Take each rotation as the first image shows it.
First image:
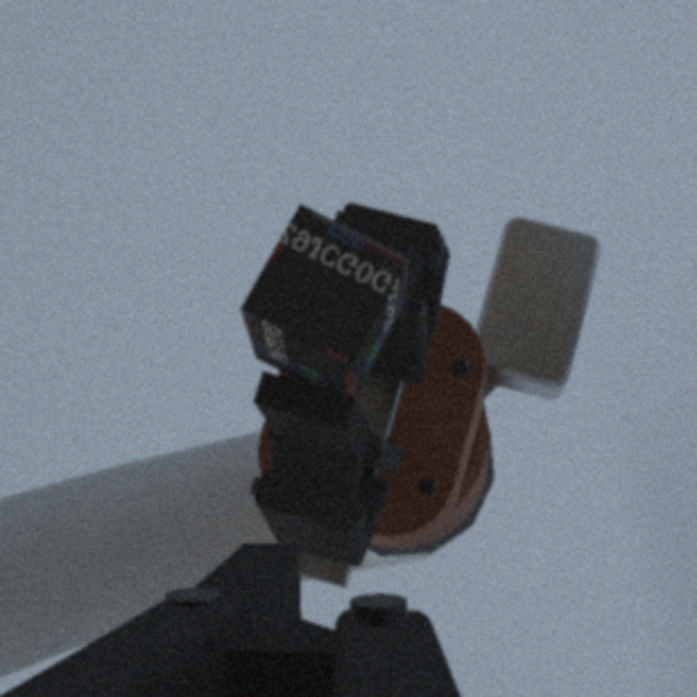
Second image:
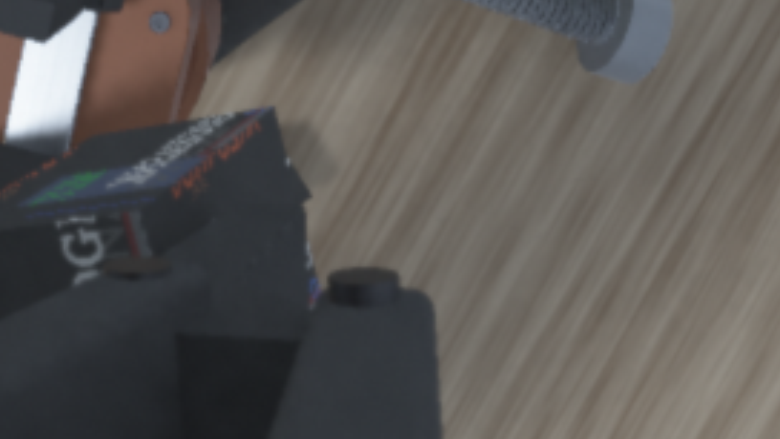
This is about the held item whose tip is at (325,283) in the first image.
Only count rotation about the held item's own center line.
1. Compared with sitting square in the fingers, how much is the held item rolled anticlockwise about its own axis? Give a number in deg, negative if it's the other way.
-11
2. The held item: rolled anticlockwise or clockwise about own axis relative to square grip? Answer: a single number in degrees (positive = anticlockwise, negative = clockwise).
-11
